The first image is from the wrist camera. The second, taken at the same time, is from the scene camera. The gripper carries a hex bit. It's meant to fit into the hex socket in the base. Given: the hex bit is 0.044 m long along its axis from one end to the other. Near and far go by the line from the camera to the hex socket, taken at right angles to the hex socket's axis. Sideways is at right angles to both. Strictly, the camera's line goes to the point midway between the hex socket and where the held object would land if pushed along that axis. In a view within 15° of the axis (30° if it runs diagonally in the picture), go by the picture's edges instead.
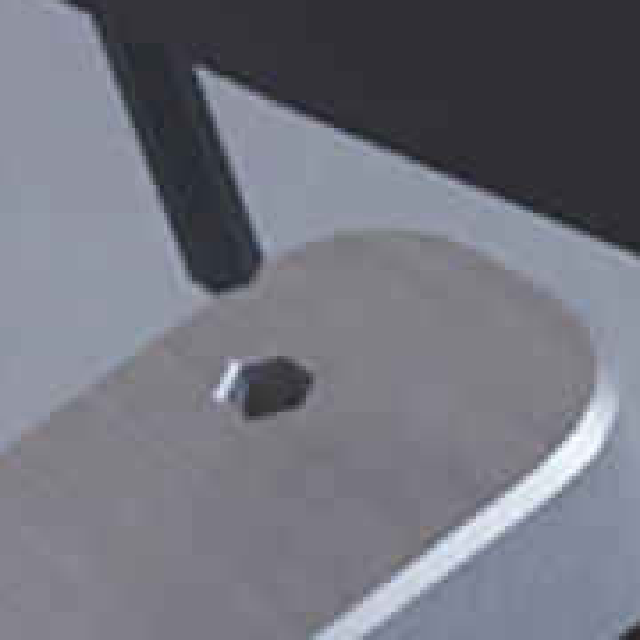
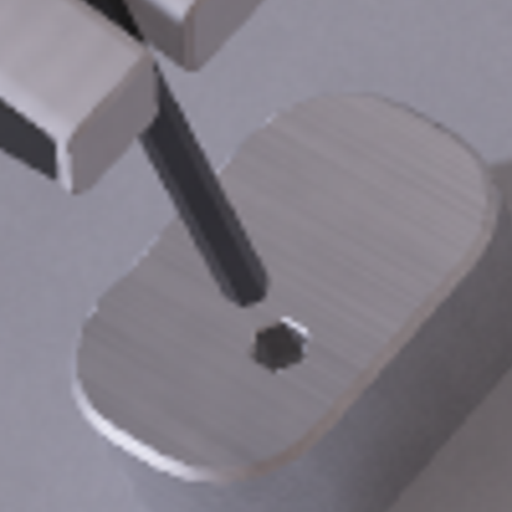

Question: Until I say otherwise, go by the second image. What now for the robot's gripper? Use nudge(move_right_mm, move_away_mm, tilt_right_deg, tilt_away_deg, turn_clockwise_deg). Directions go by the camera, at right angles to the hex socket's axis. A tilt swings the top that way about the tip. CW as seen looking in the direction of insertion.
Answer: nudge(0.1, -0.2, 0, 0, 0)
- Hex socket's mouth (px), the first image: [267, 384]
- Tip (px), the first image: [228, 272]
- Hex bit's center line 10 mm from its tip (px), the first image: [168, 111]
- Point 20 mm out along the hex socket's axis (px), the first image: [150, 65]
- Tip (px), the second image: [247, 289]
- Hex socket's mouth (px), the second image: [278, 345]
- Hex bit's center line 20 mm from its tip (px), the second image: [163, 131]
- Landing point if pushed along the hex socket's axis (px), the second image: [276, 343]
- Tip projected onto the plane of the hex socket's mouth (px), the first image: [269, 385]
